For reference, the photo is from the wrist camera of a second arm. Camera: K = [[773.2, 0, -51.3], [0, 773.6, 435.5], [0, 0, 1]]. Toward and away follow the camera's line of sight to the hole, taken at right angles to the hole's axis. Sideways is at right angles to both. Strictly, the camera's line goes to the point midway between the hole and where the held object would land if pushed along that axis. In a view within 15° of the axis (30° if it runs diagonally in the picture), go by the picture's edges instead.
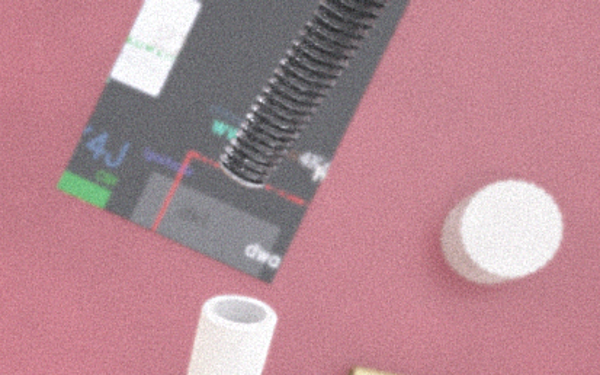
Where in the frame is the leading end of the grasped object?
(240, 174)

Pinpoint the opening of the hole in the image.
(239, 310)

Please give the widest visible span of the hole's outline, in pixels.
56 px

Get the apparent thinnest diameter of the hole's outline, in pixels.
24 px

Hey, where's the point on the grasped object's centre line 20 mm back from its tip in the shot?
(330, 37)

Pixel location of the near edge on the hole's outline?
(236, 322)

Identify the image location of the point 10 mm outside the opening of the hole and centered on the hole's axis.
(253, 256)

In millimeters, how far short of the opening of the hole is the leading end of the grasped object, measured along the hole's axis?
25.1 mm

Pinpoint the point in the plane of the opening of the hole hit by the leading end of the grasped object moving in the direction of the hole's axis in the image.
(205, 325)

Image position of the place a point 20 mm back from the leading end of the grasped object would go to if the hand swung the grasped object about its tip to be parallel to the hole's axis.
(275, 21)

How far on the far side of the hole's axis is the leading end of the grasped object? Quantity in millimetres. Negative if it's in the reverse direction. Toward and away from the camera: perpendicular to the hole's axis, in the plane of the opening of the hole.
-7.3

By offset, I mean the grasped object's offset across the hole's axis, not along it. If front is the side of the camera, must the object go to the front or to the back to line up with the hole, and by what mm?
To the back, 7.3 mm.

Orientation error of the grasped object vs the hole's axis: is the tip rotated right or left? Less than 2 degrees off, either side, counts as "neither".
left

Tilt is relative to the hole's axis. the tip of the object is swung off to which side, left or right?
left
